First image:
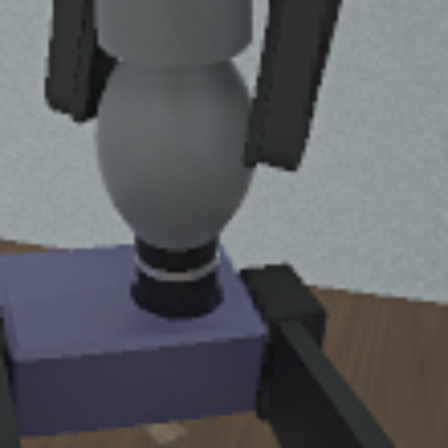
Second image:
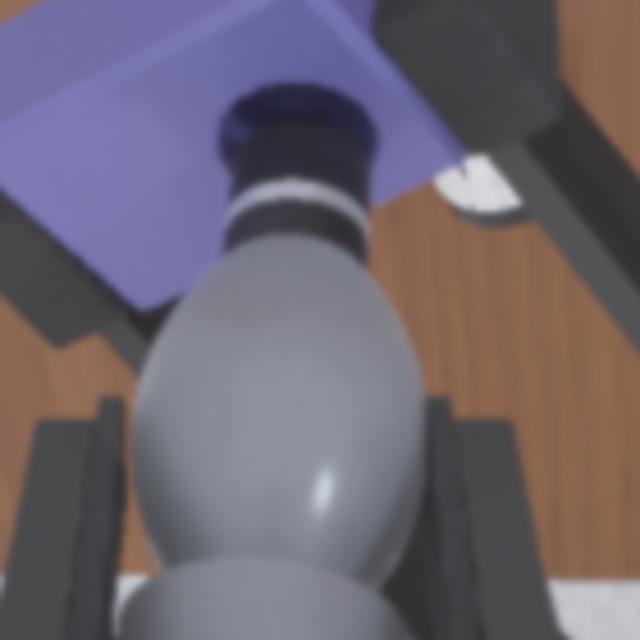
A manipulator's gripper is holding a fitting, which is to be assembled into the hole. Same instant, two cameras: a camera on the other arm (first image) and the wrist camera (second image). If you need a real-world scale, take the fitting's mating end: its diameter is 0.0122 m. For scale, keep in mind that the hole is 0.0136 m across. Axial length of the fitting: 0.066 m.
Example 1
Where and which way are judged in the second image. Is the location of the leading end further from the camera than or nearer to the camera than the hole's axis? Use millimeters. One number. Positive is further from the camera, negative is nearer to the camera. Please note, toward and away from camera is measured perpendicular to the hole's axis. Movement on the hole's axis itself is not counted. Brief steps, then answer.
The second image: leading end at (303, 165), hole at (297, 141)
The first image: leading end at (176, 293), hole at (177, 291)
Let g be the gap along the axis, d the offset away from the second image's camera, and s the offset to the right in the second image
s ≈ 0.6 mm
In the second image it looks 2.0 mm out along the axis: 0.72 g + 0.69 d = 2.0
In the first image it looks -0.4 mm out along the axis: 0.82 g - 0.53 d - 0.2 s = -0.4
Solving: g = 0.9 mm, d = 1.9 mm
So: +1.9
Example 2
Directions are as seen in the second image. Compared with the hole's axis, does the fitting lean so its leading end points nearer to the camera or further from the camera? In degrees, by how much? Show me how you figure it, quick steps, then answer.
Leading end at (303, 165)
30 mm back along its center line: (276, 483)
If it were straight, that would be at (290, 470)
The difference has a component of 15.0 px further from the camera
At about 8.21 px/mm, that's 15.0 / 8.21 = 1.8 mm
Its rear end leans asin(1.8 / 30) = 3° that way, so its leading end points nearer to the camera
So: nearer, 3°
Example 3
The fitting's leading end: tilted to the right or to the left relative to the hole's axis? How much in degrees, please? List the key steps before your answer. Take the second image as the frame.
Leading end at (303, 165)
30 mm back along its center line: (276, 483)
If it were straight, that would be at (290, 470)
The difference has a component of 13.5 px to the left
At about 13.59 px/mm, that's 13.5 / 13.59 = 1.0 mm
Its rear end leans asin(1.0 / 30) = 2° that way, so its leading end points to the right
So: right, 2°
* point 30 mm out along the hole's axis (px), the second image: (283, 442)
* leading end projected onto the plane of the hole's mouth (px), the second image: (303, 158)
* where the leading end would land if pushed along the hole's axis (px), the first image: (175, 298)
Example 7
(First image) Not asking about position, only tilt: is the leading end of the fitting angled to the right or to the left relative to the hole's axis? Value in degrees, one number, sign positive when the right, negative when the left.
+3
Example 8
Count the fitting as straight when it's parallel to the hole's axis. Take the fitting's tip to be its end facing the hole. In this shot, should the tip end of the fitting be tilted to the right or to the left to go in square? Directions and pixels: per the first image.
It should be tilted to the left.
